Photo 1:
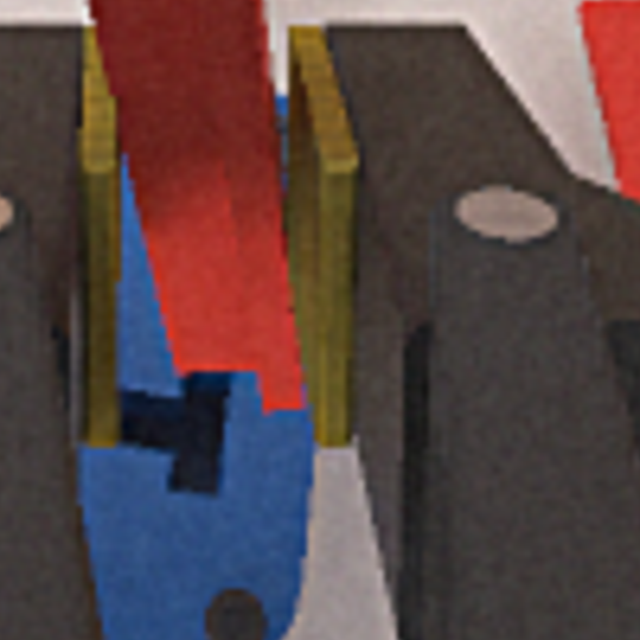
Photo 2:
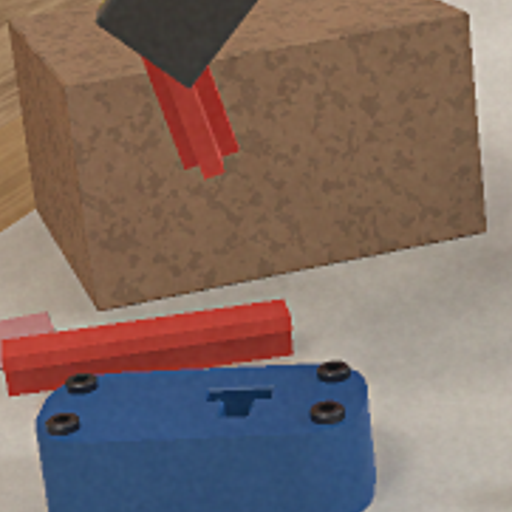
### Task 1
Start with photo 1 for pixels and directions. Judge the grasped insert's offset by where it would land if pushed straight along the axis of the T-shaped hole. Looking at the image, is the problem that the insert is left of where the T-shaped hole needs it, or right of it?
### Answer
It's right of it.
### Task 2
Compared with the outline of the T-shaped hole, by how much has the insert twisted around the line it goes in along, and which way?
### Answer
Anticlockwise, 9°.
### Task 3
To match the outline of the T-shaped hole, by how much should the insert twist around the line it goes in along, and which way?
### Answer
Clockwise, 9°.
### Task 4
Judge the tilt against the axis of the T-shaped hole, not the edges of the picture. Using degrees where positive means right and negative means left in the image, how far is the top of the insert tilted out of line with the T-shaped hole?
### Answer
-6°
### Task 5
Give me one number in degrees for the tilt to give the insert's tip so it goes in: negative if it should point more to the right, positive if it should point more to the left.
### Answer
+6°
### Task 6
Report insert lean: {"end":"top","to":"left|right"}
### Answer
{"end":"top","to":"left"}
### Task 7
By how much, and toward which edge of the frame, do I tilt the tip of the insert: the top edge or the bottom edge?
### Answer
13° toward the top edge
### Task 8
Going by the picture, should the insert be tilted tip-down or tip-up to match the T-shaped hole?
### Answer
tip-up
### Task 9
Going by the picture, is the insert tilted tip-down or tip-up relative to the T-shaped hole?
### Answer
tip-down
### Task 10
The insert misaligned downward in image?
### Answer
Yes
